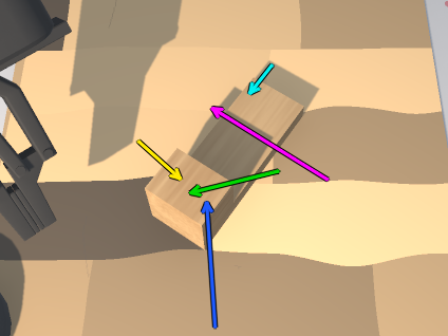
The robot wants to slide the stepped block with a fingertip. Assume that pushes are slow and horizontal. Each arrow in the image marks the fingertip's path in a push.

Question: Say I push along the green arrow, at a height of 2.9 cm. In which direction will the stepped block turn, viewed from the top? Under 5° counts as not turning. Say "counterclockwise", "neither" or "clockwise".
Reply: clockwise
